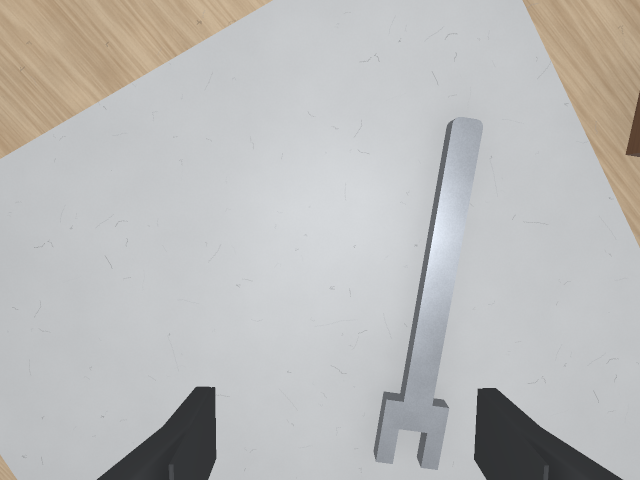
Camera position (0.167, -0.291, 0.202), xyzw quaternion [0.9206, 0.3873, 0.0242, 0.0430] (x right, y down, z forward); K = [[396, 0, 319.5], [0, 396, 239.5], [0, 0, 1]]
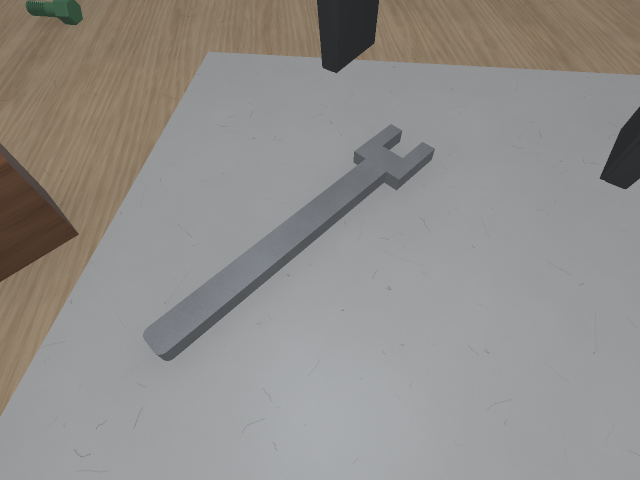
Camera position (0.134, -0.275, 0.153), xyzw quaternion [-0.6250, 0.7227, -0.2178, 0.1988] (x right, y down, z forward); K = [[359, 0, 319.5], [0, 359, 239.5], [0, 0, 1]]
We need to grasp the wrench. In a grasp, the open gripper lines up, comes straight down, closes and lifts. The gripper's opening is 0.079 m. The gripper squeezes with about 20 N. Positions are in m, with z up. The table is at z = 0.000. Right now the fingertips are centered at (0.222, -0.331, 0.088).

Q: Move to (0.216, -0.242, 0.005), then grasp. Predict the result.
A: It's held firmly, and lifts cleanly.

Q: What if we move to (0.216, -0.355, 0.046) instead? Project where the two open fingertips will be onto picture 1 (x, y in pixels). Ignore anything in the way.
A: (189, 396) and (381, 396)

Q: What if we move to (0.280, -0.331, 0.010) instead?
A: (336, 414) and (490, 415)

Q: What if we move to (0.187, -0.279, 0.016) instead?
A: (278, 212) and (445, 214)
